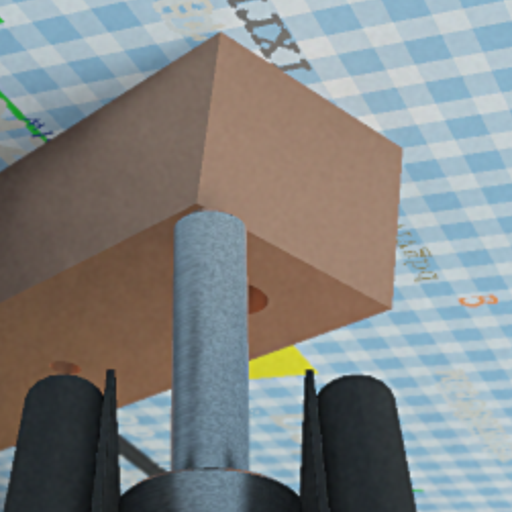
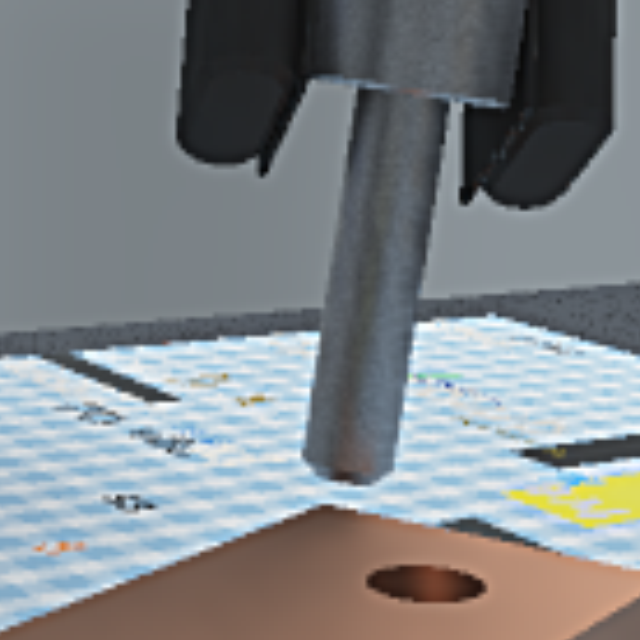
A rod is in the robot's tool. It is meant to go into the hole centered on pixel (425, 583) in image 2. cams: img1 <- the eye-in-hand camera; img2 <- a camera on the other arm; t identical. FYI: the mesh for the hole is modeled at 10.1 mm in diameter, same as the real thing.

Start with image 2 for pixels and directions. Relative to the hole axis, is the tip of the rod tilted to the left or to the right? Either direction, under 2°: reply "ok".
Left
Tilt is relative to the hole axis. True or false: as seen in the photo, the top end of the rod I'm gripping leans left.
False
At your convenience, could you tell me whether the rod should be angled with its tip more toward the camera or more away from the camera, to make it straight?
Away
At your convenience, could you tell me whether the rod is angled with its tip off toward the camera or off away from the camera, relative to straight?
Toward
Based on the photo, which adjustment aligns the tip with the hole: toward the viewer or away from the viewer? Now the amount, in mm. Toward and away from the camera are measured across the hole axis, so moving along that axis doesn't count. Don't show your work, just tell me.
Toward, 23.5 mm
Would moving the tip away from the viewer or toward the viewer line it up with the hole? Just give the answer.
Toward
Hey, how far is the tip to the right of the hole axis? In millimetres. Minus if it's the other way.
-7.6
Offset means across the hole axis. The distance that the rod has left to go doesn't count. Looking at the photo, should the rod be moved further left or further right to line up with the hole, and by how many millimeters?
Further right, 7.6 mm
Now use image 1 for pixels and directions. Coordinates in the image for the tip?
[210, 221]
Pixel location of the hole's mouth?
[232, 298]
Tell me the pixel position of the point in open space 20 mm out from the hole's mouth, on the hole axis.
[215, 432]
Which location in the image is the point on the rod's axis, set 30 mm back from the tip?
[210, 448]
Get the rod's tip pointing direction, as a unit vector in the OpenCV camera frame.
[0.00, -0.88, 0.48]
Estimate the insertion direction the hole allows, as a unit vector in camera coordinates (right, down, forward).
[0.12, -0.90, 0.43]
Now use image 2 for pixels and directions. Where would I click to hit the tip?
[345, 478]
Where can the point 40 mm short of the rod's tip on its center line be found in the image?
[410, 53]
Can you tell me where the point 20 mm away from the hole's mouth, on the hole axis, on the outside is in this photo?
[438, 347]
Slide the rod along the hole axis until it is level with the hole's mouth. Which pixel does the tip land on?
[344, 503]
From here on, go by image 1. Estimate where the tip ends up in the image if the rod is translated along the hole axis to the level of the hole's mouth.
[212, 204]
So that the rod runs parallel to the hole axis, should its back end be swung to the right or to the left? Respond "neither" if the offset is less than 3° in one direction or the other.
Left
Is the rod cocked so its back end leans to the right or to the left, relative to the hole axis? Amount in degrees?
Right, 6.4°
